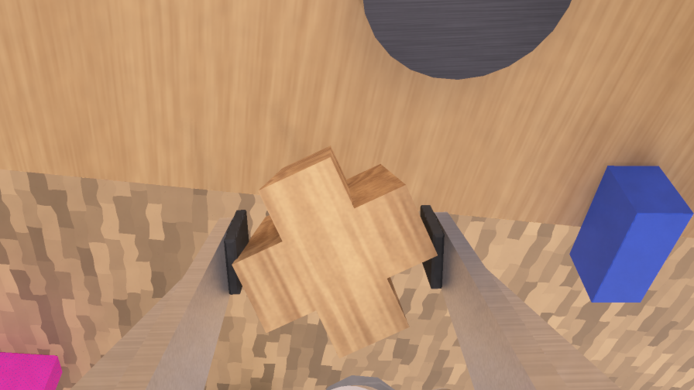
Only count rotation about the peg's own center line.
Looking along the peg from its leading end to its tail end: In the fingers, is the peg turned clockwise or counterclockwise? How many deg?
Clockwise, 23°
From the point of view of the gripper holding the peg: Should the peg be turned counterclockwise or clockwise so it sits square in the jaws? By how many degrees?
Clockwise, 23°
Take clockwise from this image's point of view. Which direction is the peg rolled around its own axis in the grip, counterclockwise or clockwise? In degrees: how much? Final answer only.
Counterclockwise, 23°
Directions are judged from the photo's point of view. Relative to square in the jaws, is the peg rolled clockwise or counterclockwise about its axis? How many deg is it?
Counterclockwise, 23°
